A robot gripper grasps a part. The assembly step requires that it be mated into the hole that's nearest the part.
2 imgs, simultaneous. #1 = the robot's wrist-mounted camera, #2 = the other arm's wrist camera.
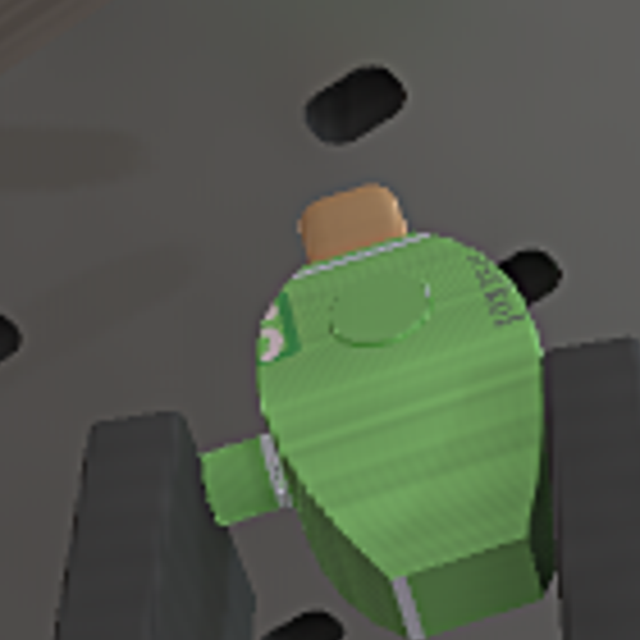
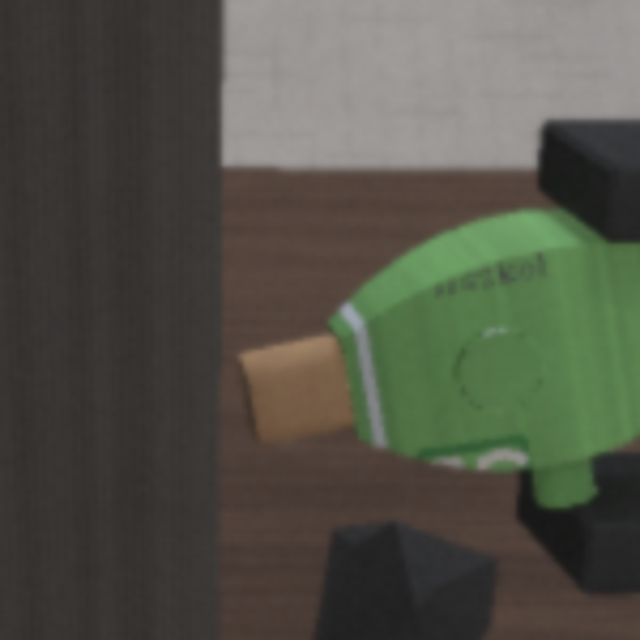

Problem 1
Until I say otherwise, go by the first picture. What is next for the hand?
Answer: Tilt the part's back end 6° left and 2° away from the camera, pivoting on its tip. Roll it 22° counterclockwise, as seen from its back end. Move the part 1 mm right and 5 mm towards the camera. Then guide it straight in.
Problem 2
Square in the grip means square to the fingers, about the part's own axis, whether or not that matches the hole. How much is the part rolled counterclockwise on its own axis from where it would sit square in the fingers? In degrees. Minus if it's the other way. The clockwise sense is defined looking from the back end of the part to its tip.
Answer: 0
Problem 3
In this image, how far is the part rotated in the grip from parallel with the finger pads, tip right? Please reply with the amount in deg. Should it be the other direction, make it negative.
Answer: -12
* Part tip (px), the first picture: (348, 217)
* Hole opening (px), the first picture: (354, 105)
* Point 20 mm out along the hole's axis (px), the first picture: (378, 278)
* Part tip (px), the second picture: (248, 401)
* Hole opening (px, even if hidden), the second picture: (173, 402)
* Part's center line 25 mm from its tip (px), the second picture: (563, 331)
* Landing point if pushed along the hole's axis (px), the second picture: (165, 411)
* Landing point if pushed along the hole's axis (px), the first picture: (342, 164)
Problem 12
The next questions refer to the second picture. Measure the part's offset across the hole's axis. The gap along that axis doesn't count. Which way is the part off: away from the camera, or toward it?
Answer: away
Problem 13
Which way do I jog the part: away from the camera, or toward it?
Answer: toward
